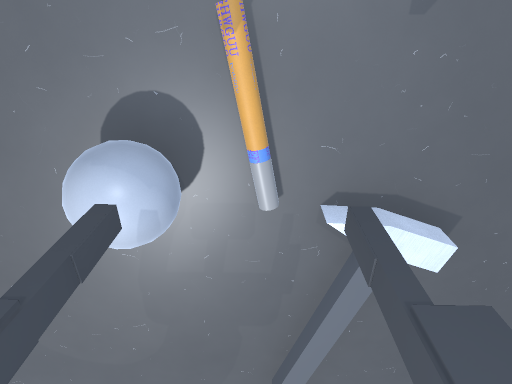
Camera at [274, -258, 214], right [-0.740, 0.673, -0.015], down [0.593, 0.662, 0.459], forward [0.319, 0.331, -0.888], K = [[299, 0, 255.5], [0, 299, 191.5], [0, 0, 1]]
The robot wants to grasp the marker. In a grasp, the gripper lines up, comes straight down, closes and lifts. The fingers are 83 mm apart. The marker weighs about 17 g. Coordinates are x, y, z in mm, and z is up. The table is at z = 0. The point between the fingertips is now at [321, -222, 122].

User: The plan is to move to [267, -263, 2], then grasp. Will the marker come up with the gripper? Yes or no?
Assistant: Yes
